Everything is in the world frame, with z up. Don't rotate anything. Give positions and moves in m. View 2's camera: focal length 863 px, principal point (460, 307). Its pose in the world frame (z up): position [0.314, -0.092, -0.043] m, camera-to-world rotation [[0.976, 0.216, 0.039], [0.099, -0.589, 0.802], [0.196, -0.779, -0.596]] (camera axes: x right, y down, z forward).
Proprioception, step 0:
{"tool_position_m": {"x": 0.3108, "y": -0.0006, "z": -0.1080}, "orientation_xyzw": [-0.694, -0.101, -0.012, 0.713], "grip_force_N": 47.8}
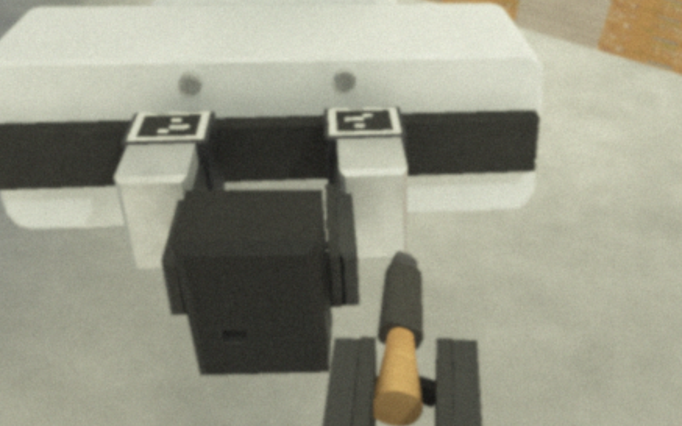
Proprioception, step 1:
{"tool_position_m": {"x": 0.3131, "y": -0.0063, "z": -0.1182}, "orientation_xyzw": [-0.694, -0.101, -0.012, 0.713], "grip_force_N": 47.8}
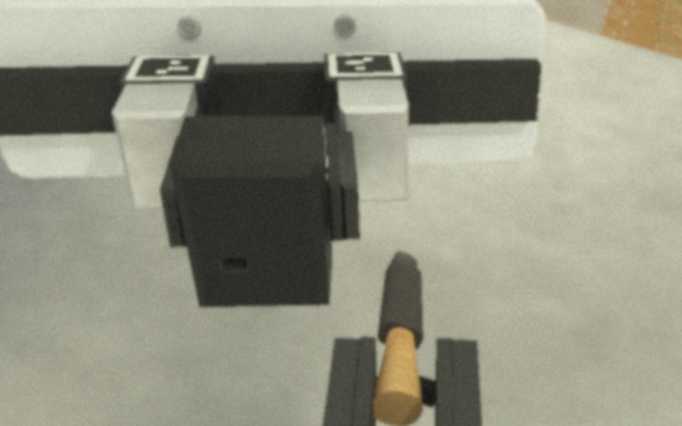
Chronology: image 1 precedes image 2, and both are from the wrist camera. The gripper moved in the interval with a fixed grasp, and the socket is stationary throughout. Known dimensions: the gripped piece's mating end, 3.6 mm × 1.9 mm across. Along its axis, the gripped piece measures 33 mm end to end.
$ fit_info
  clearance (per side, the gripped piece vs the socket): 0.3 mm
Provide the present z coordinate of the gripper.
-0.1182
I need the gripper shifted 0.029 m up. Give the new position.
{"x": 0.3131, "y": -0.0063, "z": -0.0892}
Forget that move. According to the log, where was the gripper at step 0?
{"x": 0.3108, "y": -0.0006, "z": -0.1080}
